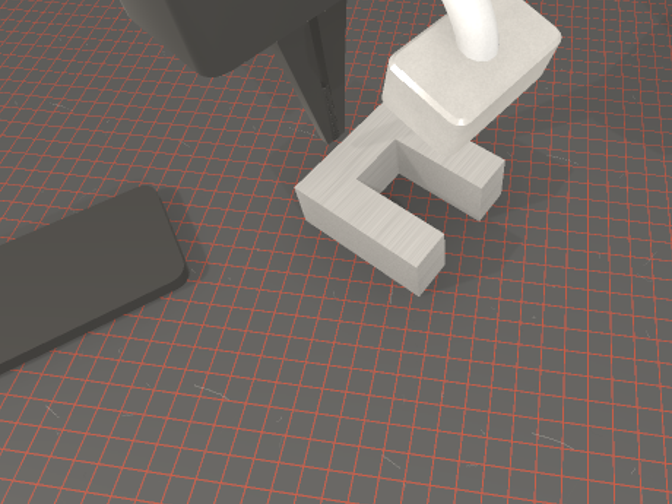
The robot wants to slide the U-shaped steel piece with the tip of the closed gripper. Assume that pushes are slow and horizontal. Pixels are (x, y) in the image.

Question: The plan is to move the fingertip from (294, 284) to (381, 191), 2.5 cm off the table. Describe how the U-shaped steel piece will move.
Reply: It slides along with almost no turn.
